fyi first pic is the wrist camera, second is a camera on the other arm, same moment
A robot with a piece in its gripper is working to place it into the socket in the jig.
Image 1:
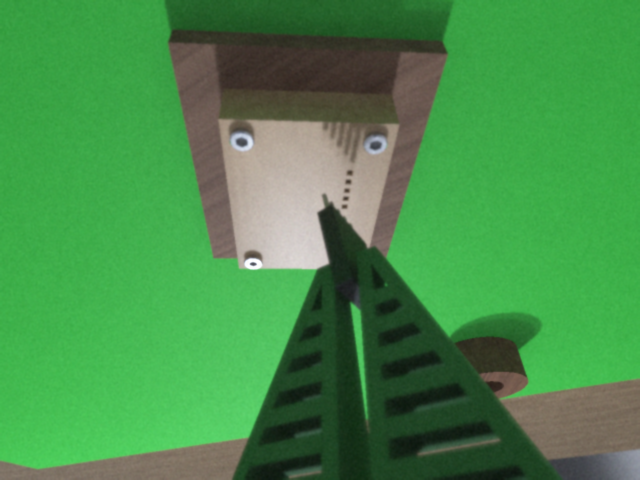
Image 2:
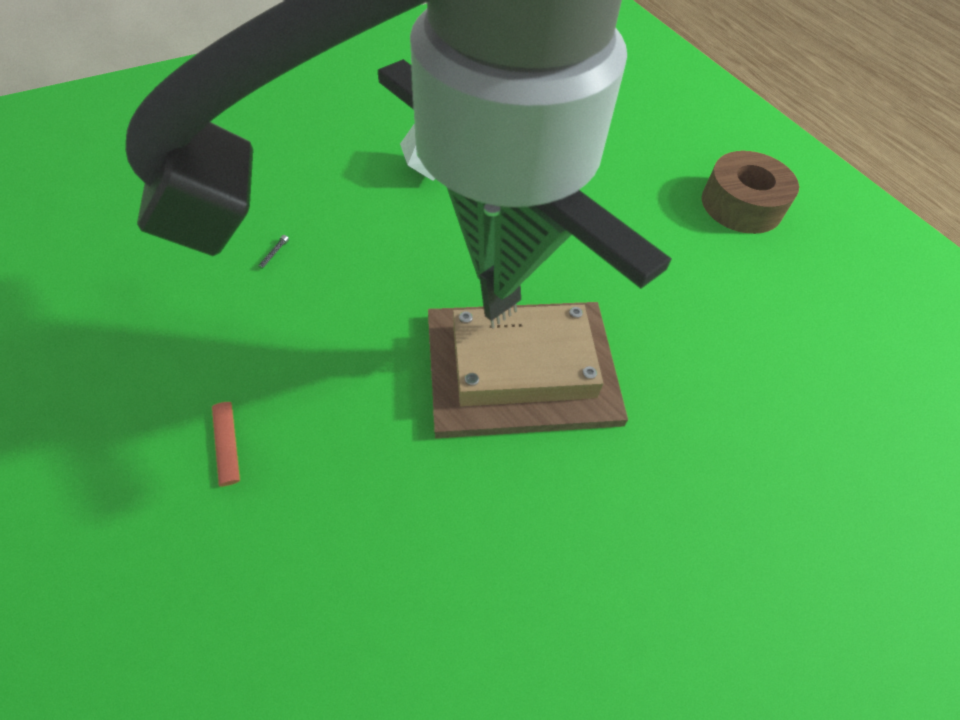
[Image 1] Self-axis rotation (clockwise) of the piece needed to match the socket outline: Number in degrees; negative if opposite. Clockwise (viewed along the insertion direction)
36

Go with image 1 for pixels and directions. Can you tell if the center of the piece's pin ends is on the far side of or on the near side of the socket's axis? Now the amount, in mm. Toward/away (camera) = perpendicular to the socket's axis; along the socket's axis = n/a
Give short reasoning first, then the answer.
Image 1: tip at [337, 210], socket at [347, 190]
Image 2: tip at [504, 319], socket at [505, 325]
Let g be the gap along the axis, d the offset away from image 1's camera, and s the offset to the right in image 1
s ≈ -3.3 mm
In image 1 it looks 5.2 mm out along the axis: 0.71 g + 0.7 d + 0.01 s = 5.2
In image 2 it looks -1.0 mm across the axis (right is positive): 0.92 d - 0.38 s = -1.0
Solving: g = 9.8 mm, d = -2.4 mm
So: 2.4 mm to the near side

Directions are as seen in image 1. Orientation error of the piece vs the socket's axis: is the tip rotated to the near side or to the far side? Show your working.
If it were straight, the piece would be seen about 48° from end-on
It's seen about 42° from end-on
Its back end leans 48 - 42 = 6° to the near side, so its tip points to the far side
So: Far side

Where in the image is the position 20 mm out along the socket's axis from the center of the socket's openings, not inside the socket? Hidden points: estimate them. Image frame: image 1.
[352, 243]

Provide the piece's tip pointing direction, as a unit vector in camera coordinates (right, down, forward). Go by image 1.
[-0.16, -0.69, 0.71]

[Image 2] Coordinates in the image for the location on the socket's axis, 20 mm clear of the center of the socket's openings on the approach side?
[509, 298]

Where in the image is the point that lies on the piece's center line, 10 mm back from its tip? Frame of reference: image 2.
[502, 304]

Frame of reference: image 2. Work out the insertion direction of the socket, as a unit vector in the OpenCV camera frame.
[-0.06, 0.55, 0.83]

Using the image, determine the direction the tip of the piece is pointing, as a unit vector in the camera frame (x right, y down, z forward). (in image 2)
[0.09, 0.63, 0.77]

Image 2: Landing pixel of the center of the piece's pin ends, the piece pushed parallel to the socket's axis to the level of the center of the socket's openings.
[502, 332]

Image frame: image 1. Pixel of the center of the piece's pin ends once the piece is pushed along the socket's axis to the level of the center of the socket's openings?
[335, 185]
